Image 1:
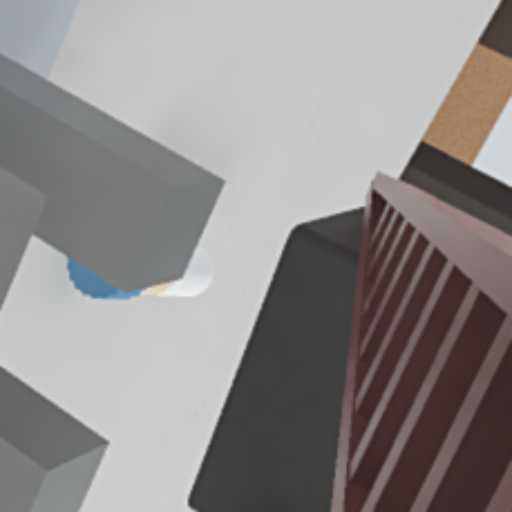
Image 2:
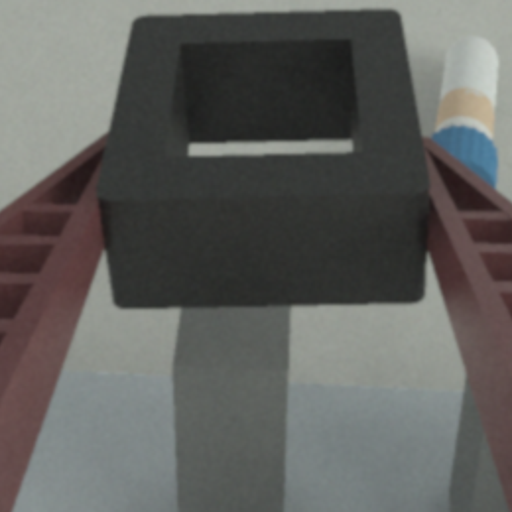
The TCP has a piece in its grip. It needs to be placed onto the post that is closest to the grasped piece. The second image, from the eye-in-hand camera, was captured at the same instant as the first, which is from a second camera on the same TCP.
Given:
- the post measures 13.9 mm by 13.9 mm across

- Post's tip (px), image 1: [177, 235]
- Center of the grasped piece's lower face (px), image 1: [299, 338]
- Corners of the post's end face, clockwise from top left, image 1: [172, 185], [226, 180], [182, 279], [125, 293]
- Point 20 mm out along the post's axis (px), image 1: [317, 318]
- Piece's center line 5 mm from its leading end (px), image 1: [336, 358]
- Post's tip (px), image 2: [234, 322]
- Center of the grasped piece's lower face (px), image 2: [269, 198]
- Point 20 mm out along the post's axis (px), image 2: [234, 200]
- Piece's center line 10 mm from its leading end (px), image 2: [266, 132]
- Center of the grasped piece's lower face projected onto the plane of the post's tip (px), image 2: [267, 309]
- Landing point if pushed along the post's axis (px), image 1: [174, 262]

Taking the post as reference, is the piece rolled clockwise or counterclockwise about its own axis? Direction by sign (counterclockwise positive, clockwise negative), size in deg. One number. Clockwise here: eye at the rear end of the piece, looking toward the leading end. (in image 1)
2

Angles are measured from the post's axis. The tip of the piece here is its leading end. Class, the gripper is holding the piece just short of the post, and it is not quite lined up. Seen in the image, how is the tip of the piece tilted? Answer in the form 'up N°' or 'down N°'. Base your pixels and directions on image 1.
down 3°

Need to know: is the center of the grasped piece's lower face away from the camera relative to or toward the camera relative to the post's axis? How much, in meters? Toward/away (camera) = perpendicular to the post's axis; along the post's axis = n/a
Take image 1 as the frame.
0.0035 m away

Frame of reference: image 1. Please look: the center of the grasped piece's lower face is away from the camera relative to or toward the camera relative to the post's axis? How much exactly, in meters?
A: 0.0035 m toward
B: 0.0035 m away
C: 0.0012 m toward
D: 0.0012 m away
B

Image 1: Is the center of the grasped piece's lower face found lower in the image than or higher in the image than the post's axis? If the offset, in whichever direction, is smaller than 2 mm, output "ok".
Lower

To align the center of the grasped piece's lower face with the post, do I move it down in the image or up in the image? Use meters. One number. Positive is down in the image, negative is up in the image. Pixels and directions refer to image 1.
-0.0030
